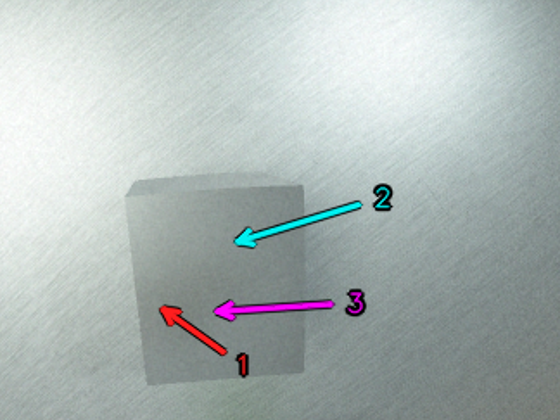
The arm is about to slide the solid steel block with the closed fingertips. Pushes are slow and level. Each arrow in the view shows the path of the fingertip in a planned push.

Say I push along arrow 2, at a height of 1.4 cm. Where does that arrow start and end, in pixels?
From [358, 204] to [238, 241]

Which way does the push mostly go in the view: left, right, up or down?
left

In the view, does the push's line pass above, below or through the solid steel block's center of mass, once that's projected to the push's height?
Through it

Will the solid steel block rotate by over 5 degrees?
No
